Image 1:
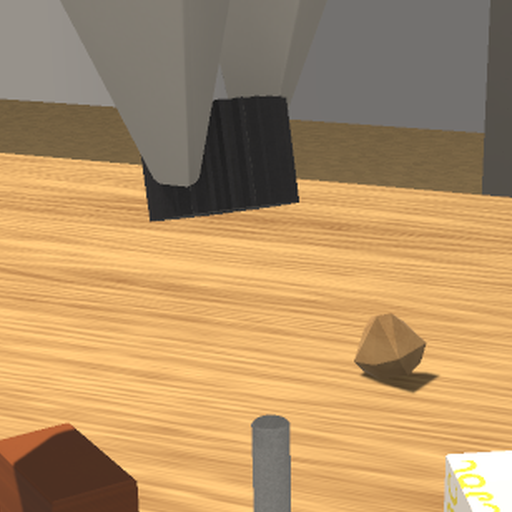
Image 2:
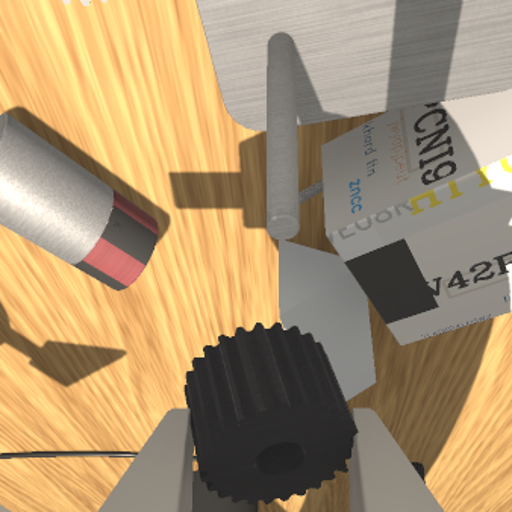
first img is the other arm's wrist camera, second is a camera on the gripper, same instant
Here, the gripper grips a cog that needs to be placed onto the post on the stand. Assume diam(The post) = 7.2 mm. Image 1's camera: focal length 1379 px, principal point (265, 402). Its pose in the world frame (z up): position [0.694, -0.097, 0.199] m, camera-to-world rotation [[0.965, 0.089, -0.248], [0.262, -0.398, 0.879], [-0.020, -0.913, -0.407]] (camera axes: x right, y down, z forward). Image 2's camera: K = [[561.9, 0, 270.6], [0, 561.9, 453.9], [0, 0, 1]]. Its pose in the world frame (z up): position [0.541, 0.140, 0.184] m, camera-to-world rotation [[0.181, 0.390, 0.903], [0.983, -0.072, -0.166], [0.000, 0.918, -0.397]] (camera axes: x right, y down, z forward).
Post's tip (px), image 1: (270, 421)
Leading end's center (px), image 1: (224, 211)
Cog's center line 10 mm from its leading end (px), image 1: (217, 153)
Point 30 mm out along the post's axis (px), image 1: (267, 267)
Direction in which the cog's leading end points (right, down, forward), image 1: [0.13, 0.99, 0.11]
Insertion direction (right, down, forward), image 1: [0.02, 0.91, 0.41]
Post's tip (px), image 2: (282, 229)
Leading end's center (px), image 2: (257, 380)
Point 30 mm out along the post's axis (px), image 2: (284, 346)
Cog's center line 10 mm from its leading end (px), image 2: (269, 422)
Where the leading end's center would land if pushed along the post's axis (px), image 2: (259, 208)
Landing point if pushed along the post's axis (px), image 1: (232, 427)
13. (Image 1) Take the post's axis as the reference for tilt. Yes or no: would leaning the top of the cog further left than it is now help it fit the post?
no
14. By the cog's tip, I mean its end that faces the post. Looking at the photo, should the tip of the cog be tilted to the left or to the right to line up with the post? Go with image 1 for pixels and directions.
To the left.
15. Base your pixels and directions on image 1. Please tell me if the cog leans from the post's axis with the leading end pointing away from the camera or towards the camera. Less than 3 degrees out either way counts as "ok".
Towards
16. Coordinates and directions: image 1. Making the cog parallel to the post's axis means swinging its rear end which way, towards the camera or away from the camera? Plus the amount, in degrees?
17.4 degrees towards
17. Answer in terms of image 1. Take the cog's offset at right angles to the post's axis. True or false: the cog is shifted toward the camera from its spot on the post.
True
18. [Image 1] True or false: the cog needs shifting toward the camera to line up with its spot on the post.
False
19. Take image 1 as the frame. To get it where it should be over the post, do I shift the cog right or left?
right
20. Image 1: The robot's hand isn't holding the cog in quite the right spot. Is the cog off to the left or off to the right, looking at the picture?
It's off to the left.
